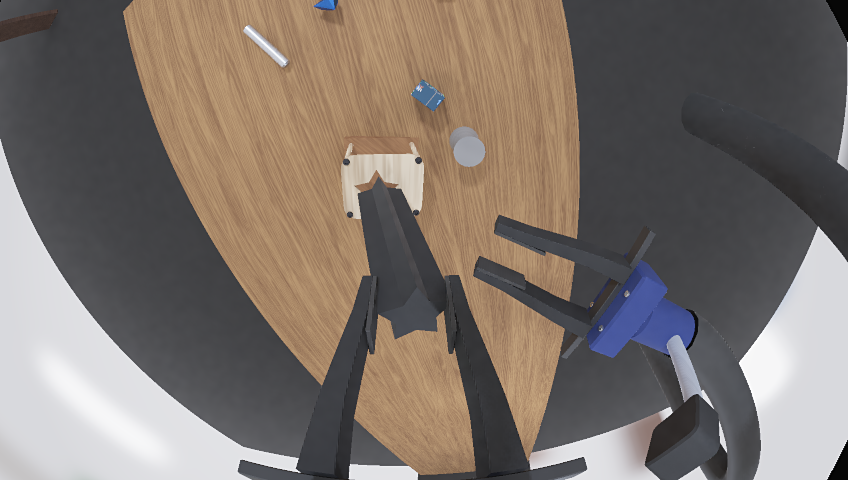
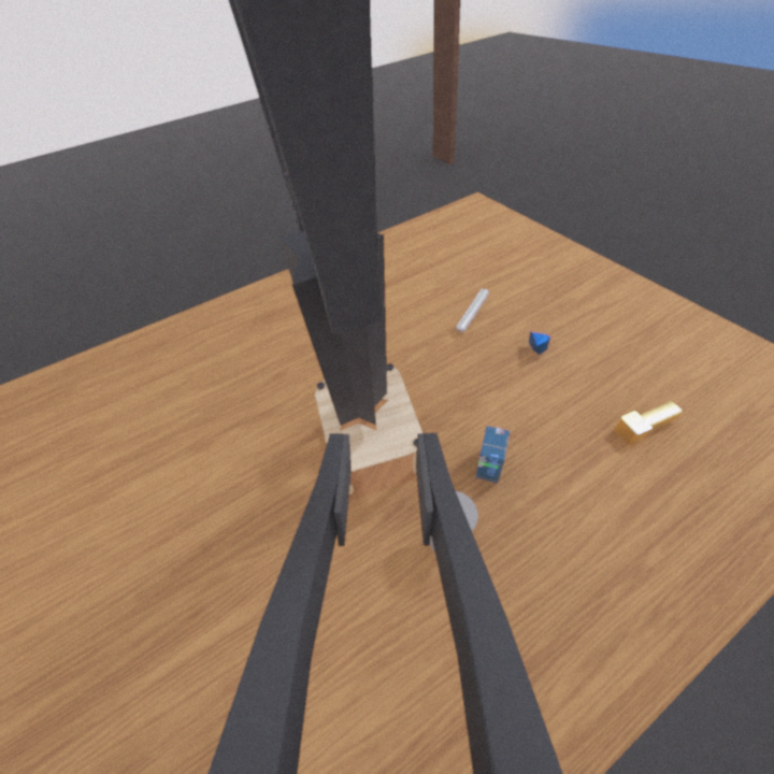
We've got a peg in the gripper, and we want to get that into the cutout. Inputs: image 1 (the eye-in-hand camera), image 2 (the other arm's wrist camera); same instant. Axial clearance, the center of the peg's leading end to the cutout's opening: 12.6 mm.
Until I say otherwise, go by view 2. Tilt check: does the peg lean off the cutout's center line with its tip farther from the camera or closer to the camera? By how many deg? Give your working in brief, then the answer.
Tip at (358, 402)
50 mm back along its center line: (352, 368)
If it were straight, that would be at (349, 360)
The difference has a component of 7.7 px closer to the camera
At about 1.41 px/mm, that's 7.7 / 1.41 = 5.5 mm
Its rear end leans asin(5.5 / 50) = 6° that way, so its tip points farther from the camera
So: farther, 6°
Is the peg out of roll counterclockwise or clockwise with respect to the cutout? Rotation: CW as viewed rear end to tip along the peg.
counterclockwise
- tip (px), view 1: (379, 197)
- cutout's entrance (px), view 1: (376, 191)
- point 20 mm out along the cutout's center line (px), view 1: (377, 201)
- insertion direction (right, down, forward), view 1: [-0.12, -0.56, 0.82]
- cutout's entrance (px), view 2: (359, 408)
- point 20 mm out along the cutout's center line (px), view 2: (356, 394)
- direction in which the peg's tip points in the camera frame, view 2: [0.01, 0.43, 0.90]
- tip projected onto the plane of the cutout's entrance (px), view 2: (360, 411)
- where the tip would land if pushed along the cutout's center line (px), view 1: (379, 191)
